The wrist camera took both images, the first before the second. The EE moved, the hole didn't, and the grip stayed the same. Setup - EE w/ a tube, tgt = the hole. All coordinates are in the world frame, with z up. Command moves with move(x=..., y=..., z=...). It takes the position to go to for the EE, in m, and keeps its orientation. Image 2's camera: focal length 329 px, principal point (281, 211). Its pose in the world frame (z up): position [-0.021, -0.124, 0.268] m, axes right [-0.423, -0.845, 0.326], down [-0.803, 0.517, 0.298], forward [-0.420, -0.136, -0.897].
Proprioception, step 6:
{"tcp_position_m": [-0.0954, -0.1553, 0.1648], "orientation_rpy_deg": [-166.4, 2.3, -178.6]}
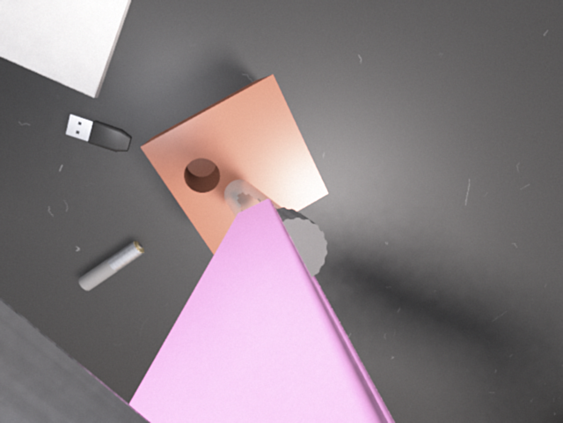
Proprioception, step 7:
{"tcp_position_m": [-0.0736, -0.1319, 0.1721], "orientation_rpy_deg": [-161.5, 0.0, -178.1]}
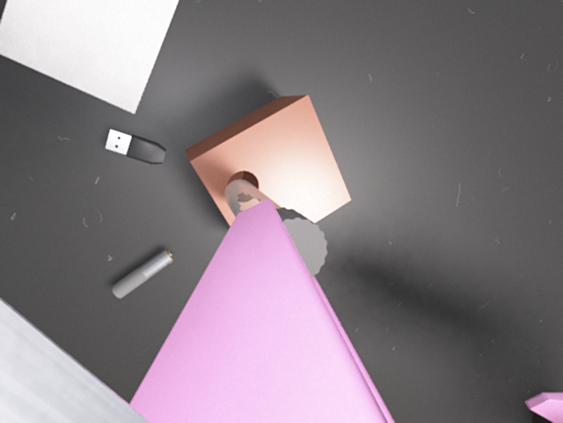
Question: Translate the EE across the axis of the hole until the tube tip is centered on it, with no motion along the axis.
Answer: move(x=-0.0735, y=-0.1366, z=0.1721)
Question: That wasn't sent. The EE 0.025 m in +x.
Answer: move(x=-0.0486, y=-0.1319, z=0.1721)
